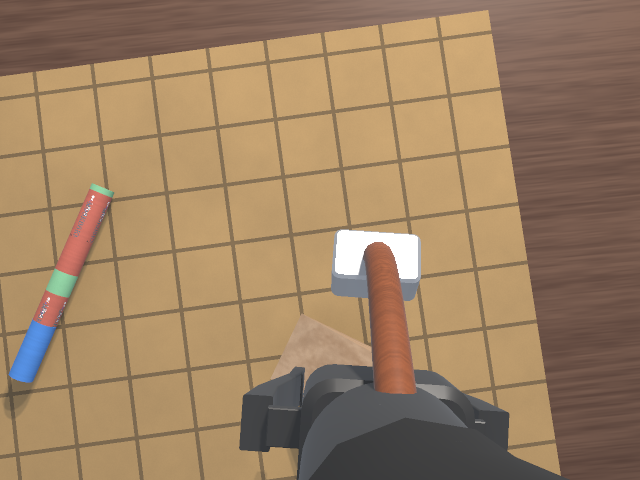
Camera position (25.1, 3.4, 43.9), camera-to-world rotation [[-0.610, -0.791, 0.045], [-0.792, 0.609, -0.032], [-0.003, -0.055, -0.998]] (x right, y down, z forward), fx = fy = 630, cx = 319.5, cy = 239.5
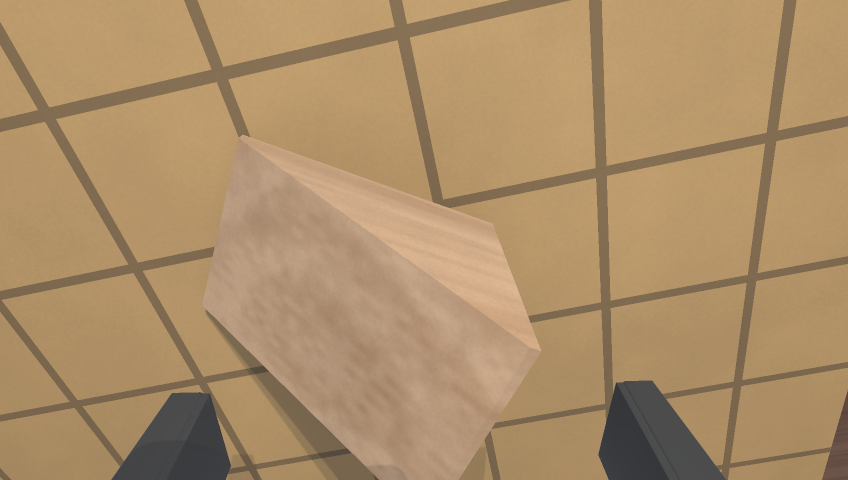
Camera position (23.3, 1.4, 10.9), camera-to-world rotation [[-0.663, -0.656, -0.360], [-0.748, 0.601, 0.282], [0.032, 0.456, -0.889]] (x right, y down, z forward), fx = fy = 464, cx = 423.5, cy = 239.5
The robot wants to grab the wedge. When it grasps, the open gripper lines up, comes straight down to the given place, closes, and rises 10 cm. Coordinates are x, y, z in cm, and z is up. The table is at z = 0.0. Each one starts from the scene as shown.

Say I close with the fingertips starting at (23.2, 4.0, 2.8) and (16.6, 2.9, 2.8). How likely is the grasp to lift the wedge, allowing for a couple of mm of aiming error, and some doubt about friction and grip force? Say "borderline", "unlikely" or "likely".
unlikely

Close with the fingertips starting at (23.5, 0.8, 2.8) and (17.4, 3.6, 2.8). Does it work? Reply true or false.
false
